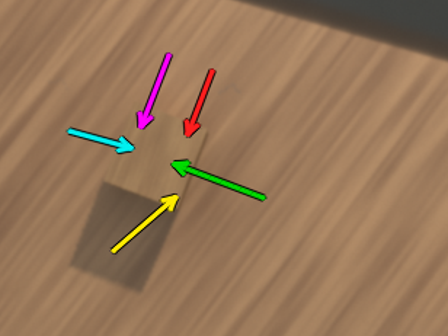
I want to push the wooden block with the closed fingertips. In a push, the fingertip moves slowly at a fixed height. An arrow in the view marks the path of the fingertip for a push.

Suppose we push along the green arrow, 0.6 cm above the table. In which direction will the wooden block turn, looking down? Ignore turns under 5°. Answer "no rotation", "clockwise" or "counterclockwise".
no rotation
